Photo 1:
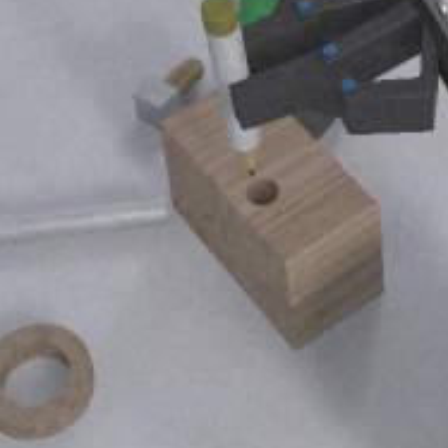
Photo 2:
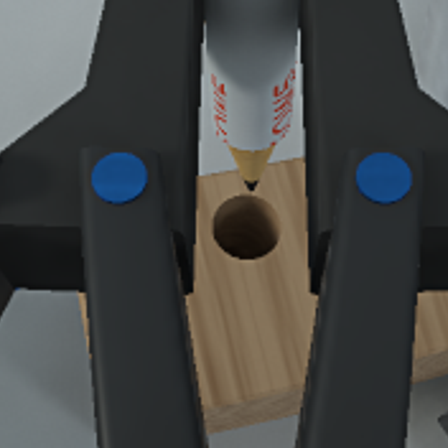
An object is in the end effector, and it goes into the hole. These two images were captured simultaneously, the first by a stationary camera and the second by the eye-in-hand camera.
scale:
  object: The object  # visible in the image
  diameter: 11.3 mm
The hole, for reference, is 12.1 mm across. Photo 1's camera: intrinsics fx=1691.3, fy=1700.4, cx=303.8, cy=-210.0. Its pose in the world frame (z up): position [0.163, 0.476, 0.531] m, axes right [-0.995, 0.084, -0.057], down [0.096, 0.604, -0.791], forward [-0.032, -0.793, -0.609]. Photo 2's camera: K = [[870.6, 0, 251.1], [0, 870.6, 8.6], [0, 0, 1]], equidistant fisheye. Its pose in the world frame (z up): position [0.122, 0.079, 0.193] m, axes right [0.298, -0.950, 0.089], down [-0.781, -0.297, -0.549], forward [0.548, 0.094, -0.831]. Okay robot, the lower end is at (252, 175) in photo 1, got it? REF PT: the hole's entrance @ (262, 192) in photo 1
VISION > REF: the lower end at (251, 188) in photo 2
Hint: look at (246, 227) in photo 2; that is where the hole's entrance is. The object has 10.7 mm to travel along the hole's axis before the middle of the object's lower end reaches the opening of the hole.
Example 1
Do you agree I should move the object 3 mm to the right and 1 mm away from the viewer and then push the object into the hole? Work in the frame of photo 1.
Not yet. Tilt the object's back end 3° to the right and 6° away from the viewer, pivoting on its lower end. Then make that move, and guide it straight in.

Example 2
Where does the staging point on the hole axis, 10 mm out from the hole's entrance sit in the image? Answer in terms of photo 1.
(260, 173)

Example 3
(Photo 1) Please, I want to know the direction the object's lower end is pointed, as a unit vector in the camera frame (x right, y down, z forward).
[0.09, 0.72, 0.69]

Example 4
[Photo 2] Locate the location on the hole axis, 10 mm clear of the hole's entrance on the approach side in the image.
(252, 207)

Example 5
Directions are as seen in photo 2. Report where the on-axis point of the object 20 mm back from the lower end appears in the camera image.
(251, 127)

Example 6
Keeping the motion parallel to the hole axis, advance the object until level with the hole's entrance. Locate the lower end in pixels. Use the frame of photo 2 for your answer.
(246, 210)

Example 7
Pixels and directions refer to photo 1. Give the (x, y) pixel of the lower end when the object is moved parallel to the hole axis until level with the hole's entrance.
(254, 195)
